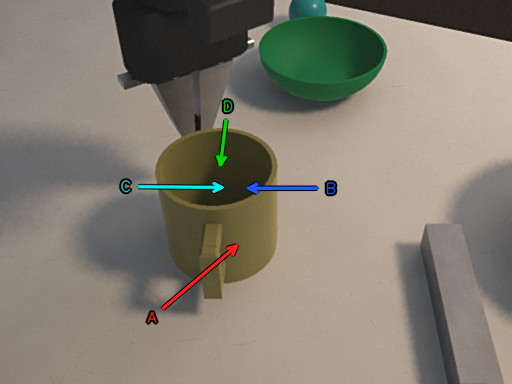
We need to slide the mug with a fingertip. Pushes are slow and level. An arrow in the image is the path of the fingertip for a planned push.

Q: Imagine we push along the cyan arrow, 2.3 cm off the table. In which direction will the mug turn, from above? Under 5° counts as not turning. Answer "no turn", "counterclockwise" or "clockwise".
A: clockwise
